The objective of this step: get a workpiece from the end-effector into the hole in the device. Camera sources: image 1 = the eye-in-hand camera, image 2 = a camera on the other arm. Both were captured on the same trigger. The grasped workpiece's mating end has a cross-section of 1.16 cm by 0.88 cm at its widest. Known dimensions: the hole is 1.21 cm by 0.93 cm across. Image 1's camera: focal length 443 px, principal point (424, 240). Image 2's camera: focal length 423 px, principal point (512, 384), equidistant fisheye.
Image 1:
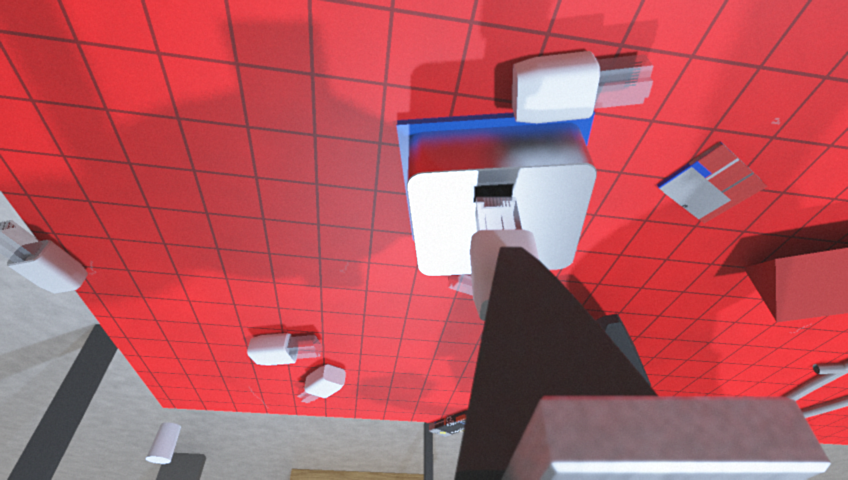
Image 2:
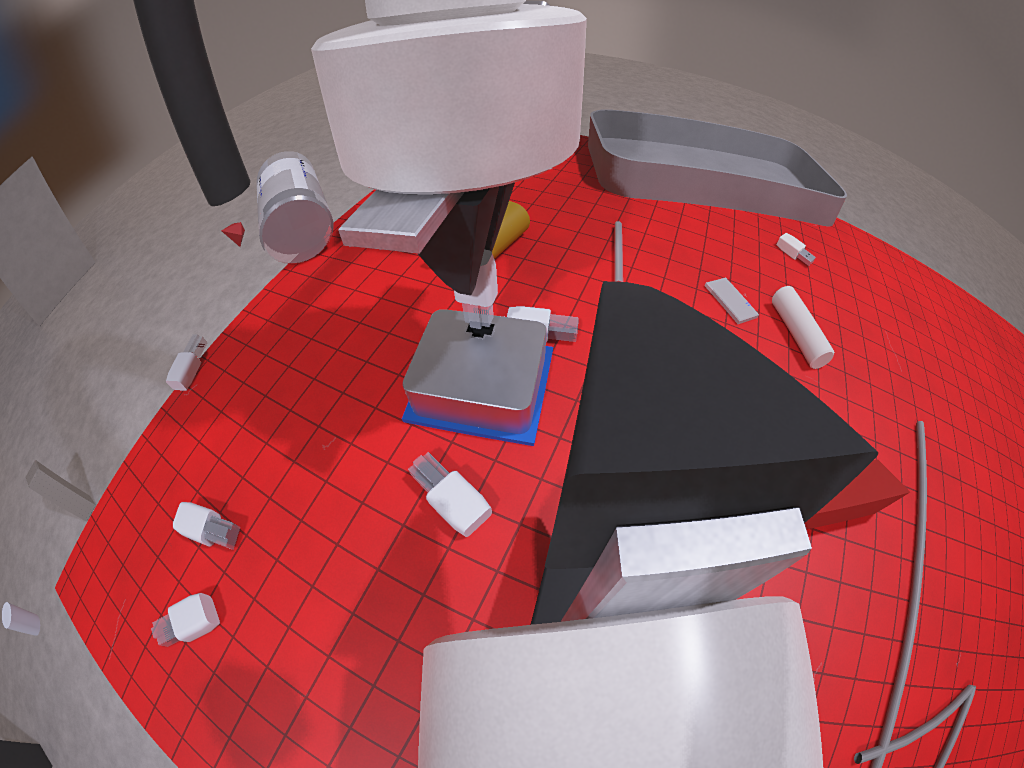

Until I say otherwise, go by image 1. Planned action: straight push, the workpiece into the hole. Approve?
No. Roll the workpiece 4° counterclockwise, as seen from its tail end. Then push it straight in.
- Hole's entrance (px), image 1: (493, 193)
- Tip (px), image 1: (494, 205)
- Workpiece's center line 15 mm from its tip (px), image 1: (500, 243)
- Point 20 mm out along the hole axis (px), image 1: (500, 242)
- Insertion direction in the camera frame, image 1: [0.00, -0.74, 0.67]
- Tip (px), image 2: (479, 319)
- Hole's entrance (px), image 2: (480, 328)
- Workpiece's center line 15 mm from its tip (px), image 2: (476, 296)
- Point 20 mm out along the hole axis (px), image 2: (476, 296)
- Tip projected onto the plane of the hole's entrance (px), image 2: (480, 327)
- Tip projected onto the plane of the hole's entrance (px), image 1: (492, 193)

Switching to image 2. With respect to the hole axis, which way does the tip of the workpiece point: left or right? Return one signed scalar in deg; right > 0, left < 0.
0

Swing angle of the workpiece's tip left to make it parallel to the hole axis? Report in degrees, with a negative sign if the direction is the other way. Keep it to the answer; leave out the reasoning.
0
